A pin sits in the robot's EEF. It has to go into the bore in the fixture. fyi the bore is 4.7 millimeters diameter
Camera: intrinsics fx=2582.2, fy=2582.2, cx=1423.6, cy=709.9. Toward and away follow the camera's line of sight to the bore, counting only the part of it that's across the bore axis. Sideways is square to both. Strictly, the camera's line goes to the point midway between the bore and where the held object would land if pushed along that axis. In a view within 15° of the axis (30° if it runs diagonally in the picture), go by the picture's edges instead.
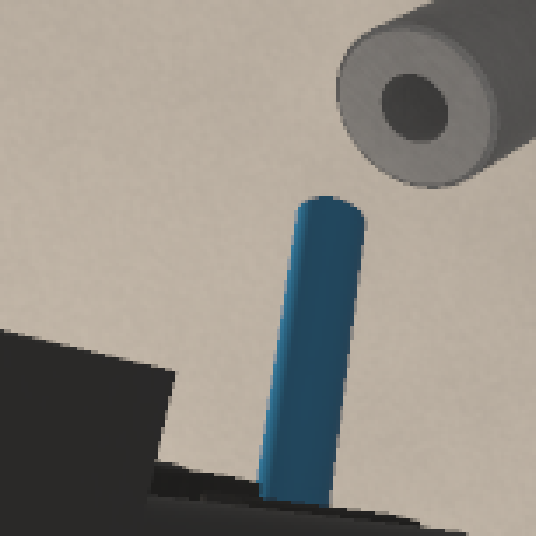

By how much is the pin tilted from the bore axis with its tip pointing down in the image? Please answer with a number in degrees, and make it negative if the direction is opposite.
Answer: -32
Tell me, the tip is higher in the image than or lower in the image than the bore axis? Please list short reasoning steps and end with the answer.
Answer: Tip at (332, 213), bore at (414, 108)
Gap along the axis ≈ 14.8 mm
Pushed straight in, it lands at (434, 154)
Its miss has a component of 50.0 px down in the image
Scale that way ≈ 15.83 px/mm
Offset = 50.0 / 15.83 = 3.2 mm
Answer: lower
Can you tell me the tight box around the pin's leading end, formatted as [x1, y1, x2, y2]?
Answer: [306, 196, 357, 230]
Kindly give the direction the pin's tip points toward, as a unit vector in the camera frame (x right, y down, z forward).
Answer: [-0.13, -0.83, 0.55]
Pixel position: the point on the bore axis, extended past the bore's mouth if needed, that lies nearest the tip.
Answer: (310, 164)
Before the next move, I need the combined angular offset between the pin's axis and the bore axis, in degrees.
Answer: 33
